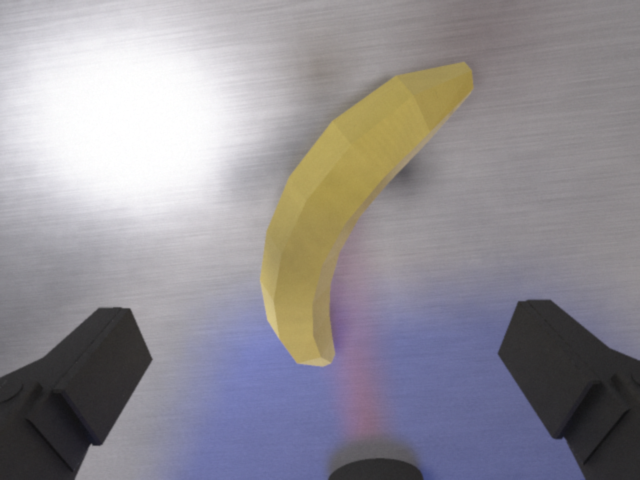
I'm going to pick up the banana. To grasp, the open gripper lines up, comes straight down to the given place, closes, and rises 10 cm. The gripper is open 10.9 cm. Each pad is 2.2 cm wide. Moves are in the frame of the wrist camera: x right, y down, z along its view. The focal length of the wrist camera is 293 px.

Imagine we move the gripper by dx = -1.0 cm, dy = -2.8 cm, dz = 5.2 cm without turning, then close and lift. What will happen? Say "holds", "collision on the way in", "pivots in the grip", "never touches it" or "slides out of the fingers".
holds

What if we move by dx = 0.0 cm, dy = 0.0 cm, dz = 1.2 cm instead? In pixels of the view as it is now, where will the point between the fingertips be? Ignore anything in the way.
[323, 320]

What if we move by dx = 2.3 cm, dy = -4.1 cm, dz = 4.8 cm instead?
[372, 210]

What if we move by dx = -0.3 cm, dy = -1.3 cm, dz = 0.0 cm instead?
[313, 289]

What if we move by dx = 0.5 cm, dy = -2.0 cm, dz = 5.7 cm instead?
[333, 254]

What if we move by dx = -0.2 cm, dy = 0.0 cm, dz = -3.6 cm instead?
[314, 393]

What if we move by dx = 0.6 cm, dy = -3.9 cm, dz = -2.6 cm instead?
[352, 183]

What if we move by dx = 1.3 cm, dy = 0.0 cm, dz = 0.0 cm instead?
[366, 331]
